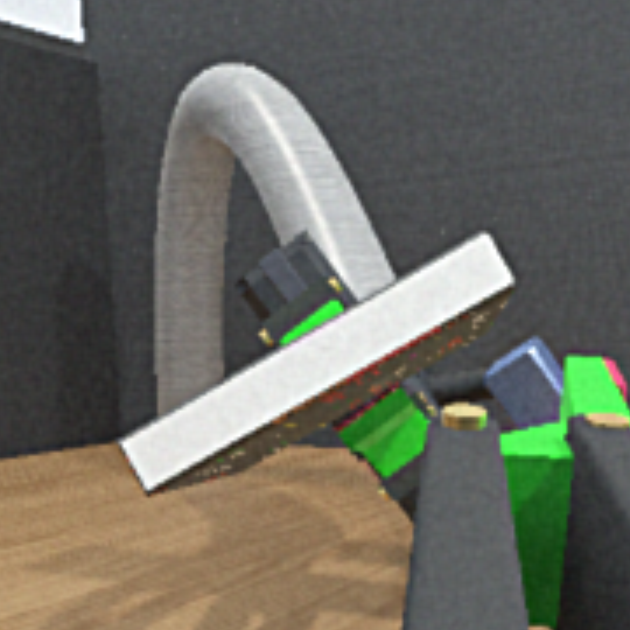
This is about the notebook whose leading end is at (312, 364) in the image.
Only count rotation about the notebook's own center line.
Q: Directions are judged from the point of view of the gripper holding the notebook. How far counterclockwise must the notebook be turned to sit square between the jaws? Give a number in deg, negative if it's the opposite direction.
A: -8
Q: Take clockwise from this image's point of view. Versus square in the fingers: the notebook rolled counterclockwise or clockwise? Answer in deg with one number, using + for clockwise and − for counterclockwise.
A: +8
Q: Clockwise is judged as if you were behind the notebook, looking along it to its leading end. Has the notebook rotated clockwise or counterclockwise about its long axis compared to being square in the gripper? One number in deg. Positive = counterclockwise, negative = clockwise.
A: +8
